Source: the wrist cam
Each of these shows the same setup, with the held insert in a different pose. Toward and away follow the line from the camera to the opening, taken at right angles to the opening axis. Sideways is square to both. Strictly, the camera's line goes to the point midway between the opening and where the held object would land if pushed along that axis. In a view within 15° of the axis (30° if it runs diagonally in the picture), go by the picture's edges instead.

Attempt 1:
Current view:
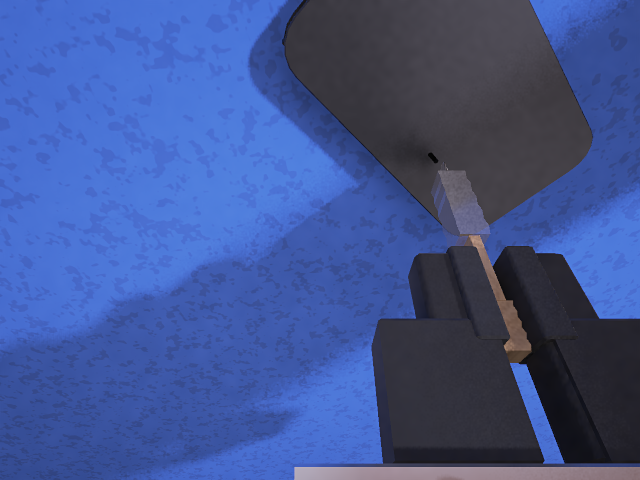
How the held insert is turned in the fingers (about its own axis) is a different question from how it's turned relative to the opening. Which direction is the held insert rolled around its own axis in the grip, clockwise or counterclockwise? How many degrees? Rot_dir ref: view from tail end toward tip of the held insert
0.0 deg

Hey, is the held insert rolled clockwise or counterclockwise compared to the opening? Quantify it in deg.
clockwise, 44.2 deg

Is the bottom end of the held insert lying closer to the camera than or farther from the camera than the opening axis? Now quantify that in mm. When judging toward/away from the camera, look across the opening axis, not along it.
farther, 2.8 mm

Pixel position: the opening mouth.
(433, 157)

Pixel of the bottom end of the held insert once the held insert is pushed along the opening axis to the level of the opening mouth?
(438, 162)

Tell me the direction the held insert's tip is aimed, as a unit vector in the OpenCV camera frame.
[0.00, -0.76, 0.65]

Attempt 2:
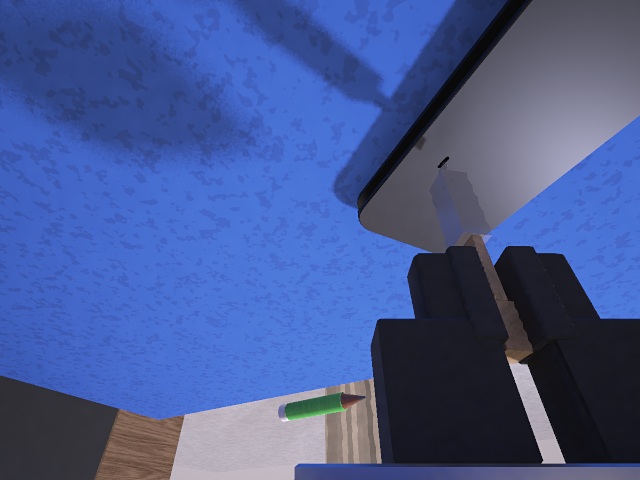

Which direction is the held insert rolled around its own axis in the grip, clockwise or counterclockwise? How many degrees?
clockwise, 9.5 deg

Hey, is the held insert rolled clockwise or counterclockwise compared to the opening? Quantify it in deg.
counterclockwise, 16.6 deg

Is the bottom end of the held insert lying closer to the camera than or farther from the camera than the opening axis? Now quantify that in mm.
closer, 3.4 mm

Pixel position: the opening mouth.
(443, 162)

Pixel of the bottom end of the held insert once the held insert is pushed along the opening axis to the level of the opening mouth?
(438, 156)

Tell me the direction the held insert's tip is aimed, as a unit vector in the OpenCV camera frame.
[0.00, -0.76, 0.65]

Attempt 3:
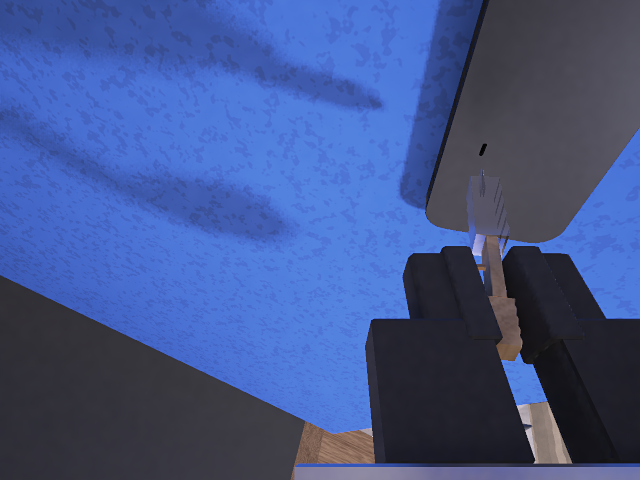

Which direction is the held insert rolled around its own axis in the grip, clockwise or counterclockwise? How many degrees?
counterclockwise, 8.3 deg

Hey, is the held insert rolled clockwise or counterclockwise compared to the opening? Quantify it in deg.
counterclockwise, 8.6 deg

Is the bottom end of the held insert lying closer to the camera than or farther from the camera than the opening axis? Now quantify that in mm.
closer, 1.7 mm

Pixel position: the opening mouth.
(482, 149)

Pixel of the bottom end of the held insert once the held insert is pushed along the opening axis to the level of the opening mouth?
(477, 146)

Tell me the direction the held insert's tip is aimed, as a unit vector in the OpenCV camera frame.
[0.24, -0.71, 0.67]

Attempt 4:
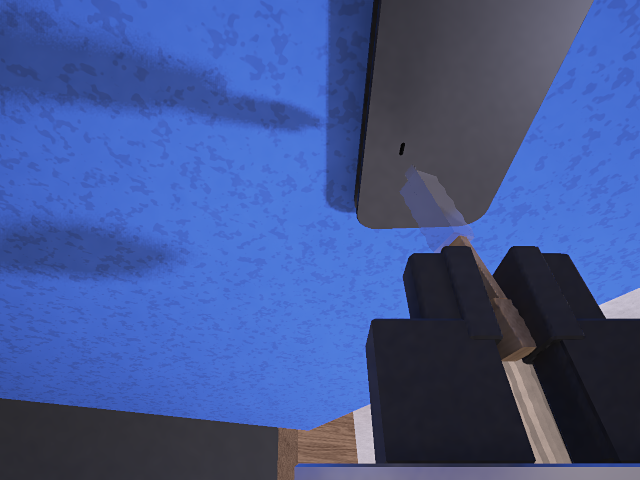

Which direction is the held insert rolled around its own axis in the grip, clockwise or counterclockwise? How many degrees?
clockwise, 26.3 deg

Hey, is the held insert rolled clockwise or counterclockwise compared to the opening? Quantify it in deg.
clockwise, 26.4 deg

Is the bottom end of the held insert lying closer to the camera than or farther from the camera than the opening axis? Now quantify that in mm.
0.0 mm

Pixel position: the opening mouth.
(402, 149)

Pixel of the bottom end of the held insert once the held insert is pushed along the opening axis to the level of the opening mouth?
(402, 149)

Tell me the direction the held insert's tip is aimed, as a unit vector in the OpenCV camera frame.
[-0.20, -0.74, 0.64]

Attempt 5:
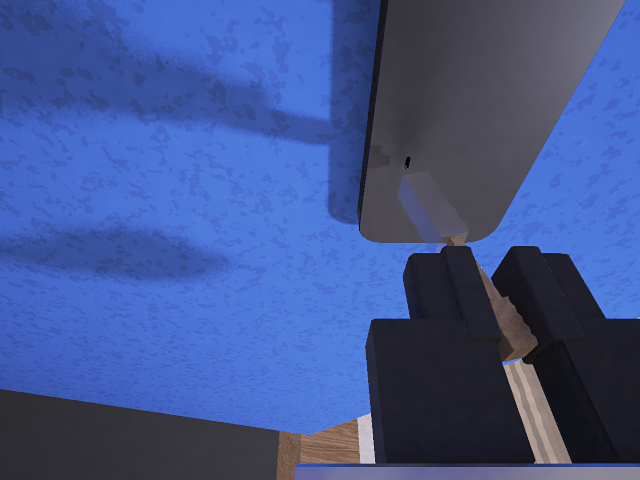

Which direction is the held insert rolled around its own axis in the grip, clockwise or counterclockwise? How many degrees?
0.0 deg

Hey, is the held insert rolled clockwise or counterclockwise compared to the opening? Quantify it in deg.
0.0 deg

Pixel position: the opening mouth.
(407, 163)

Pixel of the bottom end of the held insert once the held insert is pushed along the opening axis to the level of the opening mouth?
(401, 163)

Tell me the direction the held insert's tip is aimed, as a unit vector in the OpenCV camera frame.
[-0.24, -0.74, 0.63]
